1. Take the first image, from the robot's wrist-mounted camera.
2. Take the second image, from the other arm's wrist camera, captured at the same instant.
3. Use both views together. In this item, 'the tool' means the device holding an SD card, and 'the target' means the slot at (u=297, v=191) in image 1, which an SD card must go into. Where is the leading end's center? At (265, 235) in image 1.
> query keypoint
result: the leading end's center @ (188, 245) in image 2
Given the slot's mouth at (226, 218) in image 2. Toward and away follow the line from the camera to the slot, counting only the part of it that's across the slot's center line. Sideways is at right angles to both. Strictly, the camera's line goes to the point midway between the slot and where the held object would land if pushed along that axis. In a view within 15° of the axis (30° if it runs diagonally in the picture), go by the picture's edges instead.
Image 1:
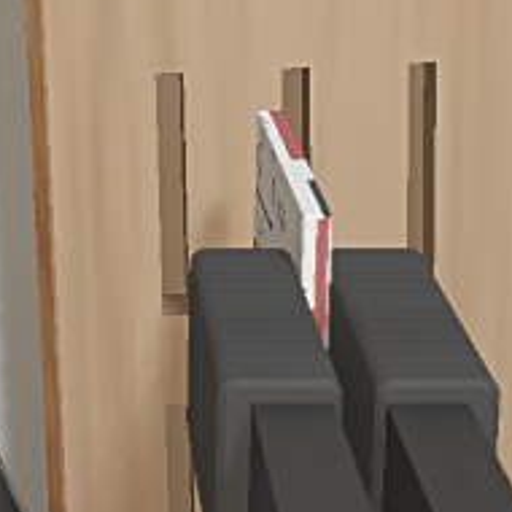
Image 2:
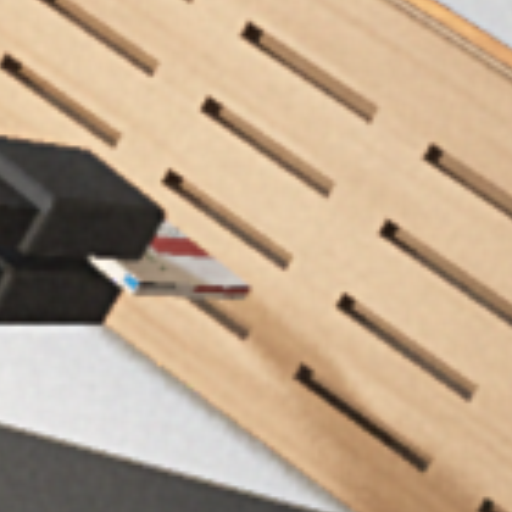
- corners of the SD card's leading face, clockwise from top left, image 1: (257, 109), (280, 109), (272, 357), (250, 357)
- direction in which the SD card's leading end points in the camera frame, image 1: [-0.01, -0.26, 0.97]
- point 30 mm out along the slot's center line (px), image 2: (122, 207)
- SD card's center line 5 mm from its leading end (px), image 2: (171, 243)
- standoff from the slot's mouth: 0.0095 m
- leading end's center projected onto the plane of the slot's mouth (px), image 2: (218, 247)
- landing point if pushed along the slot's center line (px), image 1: (254, 205)
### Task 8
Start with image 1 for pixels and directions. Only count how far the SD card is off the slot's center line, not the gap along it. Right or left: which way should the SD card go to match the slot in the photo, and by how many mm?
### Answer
Right, 4.3 mm
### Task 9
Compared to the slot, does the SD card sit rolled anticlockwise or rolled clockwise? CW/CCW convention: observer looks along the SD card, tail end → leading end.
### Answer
clockwise
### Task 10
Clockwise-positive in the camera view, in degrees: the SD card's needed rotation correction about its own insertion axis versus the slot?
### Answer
-2.4°
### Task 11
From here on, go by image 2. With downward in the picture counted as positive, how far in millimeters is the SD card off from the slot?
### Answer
+4.3 mm
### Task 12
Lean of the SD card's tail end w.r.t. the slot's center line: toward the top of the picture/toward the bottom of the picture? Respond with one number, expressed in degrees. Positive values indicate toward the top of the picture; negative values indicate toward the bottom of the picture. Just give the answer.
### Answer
0.3
